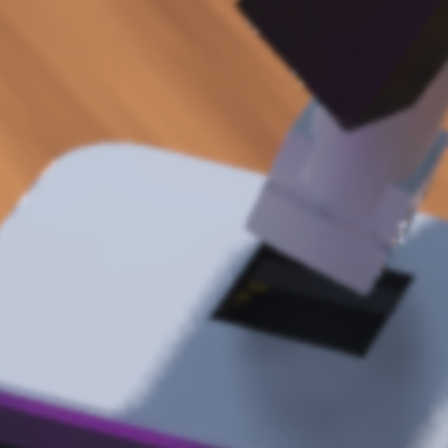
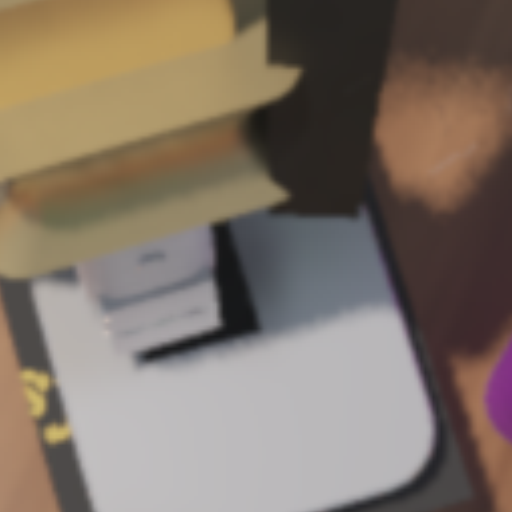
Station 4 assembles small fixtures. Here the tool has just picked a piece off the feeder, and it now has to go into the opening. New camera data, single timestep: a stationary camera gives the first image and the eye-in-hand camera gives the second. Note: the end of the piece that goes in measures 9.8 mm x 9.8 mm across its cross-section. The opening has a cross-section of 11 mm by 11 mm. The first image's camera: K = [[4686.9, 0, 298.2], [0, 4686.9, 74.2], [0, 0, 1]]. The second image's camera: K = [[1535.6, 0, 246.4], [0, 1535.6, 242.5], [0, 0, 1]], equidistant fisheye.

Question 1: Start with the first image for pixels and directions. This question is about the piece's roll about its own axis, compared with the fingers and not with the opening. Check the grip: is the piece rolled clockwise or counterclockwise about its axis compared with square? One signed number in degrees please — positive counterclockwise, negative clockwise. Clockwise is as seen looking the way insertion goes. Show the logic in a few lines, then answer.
Across its tip, its midline runs from (266, 201) to (383, 263)
Square in the fingers, that would run from (278, 193) to (371, 272)
So it's rolled about 22° counterclockwise
=> 22
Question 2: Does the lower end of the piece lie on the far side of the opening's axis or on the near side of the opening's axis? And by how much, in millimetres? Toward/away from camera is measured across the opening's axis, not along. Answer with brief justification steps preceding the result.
The first image: tip at (324, 232), opening at (313, 296)
The second image: tip at (153, 299), opening at (186, 289)
Let g be the gap along the axis, d the offset away from the first image's camera, and s the offset to the right in the first image
s ≈ 0.5 mm
In the first image it looks 4.6 mm out along the axis: 0.83 g + 0.55 d = 4.6
In the second image it looks -1.8 mm out along the axis: 0.23 g - 0.75 d + 0.61 s = -1.8
Solving: g = 3.1 mm, d = 3.7 mm
=> 3.7 mm to the far side
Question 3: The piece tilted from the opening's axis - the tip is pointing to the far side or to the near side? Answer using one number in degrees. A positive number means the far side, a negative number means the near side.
2
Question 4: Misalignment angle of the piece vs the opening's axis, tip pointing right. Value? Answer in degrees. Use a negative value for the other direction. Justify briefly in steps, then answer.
Tip at (324, 232)
10 mm back along its center line: (377, 123)
If it were straight, that would be at (334, 111)
The difference has a component of 43.5 px right
At about 14.42 px/mm, that's 43.5 / 14.42 = 3.0 mm
Its tail end leans asin(3.0 / 10) = 17° that way, so its tip points left
=> -17
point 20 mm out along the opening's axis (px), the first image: (332, 51)
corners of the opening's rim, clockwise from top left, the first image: (266, 239), (412, 276), (361, 356), (211, 318)
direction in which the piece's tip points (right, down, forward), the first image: [-0.36, 0.78, 0.51]
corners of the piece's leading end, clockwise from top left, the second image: (91, 272), (186, 243), (216, 326), (118, 357)
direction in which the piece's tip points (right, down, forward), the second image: [0.04, 0.50, 0.87]
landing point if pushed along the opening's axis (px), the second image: (151, 305)
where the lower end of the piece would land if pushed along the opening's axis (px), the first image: (322, 268)
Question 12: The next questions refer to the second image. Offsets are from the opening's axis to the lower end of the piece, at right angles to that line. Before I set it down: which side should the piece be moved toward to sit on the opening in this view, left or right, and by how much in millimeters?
Right, 3.3 millimeters
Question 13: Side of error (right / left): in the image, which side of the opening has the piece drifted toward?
Left
